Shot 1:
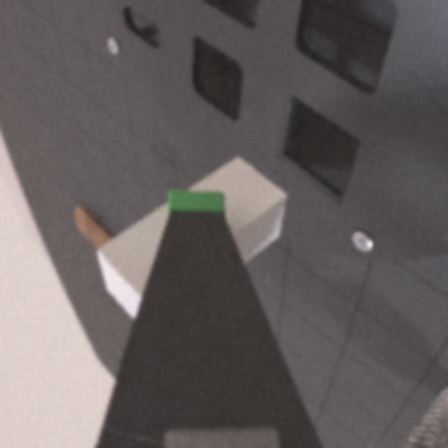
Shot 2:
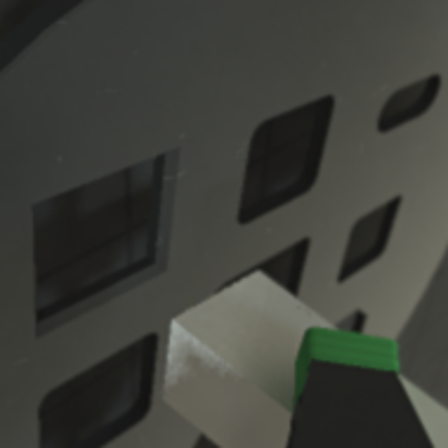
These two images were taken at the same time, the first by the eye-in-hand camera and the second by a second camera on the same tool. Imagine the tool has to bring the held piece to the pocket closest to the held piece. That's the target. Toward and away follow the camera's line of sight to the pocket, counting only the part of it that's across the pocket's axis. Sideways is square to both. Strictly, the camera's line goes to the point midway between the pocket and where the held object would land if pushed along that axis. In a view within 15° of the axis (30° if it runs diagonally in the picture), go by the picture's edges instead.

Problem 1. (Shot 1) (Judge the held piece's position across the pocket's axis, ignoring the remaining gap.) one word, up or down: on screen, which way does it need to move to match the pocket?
up

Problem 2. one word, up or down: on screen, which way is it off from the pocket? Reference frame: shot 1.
down

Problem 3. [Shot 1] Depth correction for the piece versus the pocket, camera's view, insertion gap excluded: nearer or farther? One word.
farther

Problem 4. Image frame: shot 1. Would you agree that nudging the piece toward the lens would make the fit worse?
Yes

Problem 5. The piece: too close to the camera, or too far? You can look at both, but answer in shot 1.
Too close
